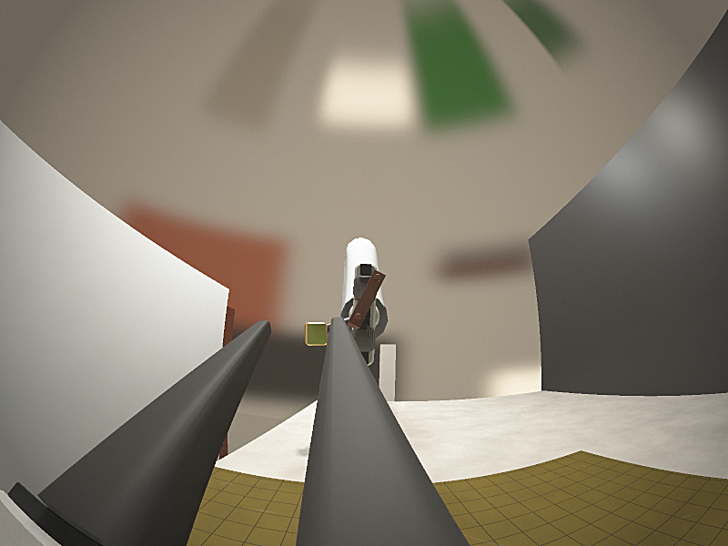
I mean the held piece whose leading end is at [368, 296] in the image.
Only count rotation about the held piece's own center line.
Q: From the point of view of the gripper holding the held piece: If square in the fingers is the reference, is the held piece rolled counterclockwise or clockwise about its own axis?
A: counterclockwise

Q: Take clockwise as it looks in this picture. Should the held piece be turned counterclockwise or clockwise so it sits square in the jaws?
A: counterclockwise
